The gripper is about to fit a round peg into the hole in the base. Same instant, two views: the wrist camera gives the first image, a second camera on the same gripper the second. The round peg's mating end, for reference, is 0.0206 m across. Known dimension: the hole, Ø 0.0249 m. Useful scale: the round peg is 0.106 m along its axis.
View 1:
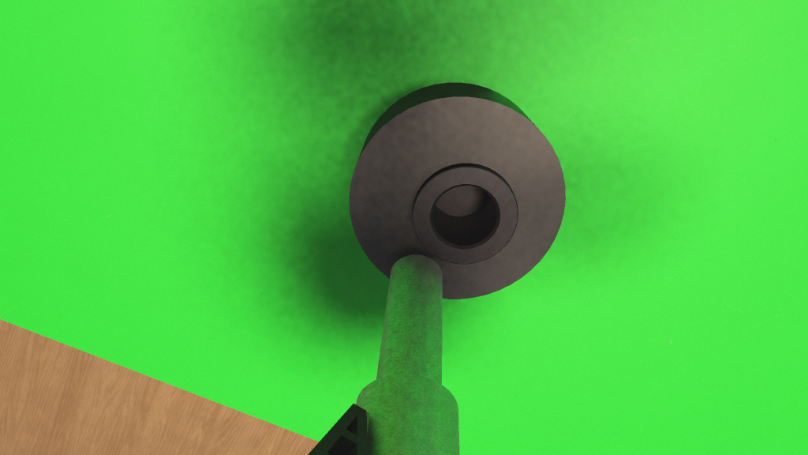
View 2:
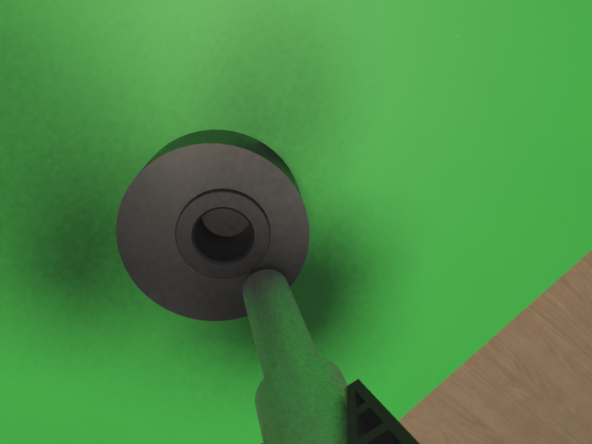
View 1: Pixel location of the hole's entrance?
[465, 217]
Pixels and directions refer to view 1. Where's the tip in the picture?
[416, 275]
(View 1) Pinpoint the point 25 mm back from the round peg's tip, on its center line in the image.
[413, 318]
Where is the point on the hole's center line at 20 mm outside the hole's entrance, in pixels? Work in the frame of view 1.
[469, 238]
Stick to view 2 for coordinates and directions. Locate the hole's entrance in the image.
[223, 236]
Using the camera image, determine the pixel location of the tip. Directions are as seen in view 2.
[265, 289]
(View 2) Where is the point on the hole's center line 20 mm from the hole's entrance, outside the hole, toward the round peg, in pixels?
[220, 255]
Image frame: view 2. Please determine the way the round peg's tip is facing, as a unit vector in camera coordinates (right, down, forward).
[-0.25, -0.41, 0.88]
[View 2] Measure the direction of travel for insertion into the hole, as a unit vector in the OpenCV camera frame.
[-0.10, -0.34, 0.94]
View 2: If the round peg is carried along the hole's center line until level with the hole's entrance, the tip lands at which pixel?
[265, 285]
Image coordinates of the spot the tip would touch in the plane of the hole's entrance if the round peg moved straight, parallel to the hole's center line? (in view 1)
[416, 271]
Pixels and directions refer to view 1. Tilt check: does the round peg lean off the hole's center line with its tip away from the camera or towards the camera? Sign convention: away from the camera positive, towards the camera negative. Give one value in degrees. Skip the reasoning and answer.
-9
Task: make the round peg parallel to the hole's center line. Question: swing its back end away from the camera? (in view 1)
No
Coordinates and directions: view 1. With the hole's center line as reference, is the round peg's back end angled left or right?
Left
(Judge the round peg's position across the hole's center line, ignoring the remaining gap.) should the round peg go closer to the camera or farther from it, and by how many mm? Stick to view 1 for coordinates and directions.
closer to the camera, 21.8 mm
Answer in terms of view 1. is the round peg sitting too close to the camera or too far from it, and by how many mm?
too far from the camera, 21.8 mm
